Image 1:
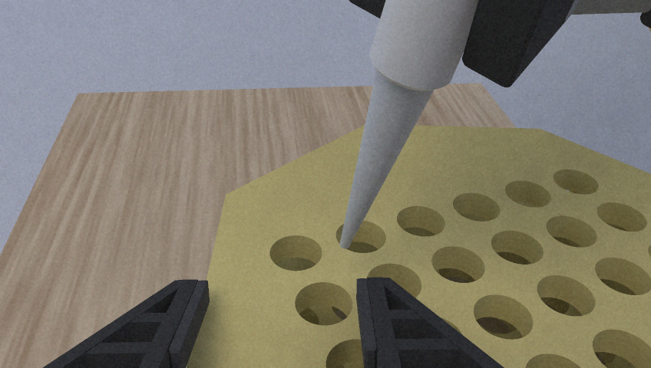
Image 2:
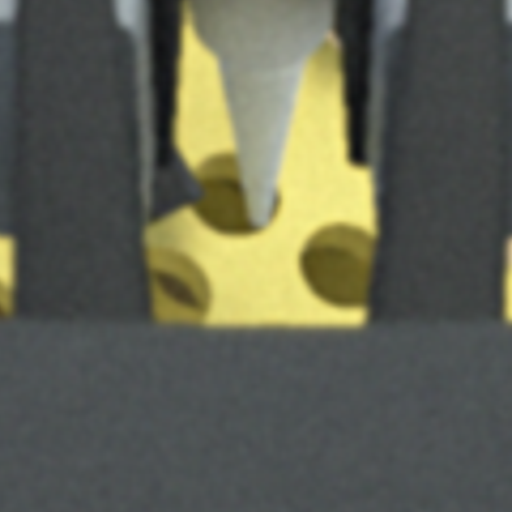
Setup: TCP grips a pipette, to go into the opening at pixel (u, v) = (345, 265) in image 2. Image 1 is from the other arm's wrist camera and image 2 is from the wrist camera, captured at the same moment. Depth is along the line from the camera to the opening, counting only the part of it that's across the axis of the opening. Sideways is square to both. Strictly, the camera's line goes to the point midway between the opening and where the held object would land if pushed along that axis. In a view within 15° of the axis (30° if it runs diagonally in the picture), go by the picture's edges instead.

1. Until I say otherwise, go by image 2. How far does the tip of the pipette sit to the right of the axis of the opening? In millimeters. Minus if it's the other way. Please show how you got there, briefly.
Tip at (260, 219), opening at (345, 265)
Gap along the axis ≈ 10.3 mm
Pushed straight in, it lands at (241, 253)
Its miss has a component of 95.0 px to the left
Scale that way ≈ 7.72 px/mm
Offset = 95.0 / 7.72 = 12.3 mm
Answer: -12.3
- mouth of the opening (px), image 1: (296, 252)
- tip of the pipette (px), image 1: (344, 245)
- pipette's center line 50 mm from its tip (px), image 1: (417, 46)
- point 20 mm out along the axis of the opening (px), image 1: (296, 185)
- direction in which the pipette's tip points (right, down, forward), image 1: [-0.21, 0.71, 0.67]
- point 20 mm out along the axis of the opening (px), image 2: (391, 199)
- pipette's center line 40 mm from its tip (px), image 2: (260, 46)
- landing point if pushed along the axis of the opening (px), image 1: (341, 279)
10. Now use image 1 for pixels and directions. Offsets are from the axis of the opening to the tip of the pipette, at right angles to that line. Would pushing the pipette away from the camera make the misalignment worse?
No
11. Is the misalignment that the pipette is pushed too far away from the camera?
No
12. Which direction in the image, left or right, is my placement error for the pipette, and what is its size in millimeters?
Right, 11.0 mm
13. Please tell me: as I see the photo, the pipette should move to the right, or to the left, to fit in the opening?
To the left
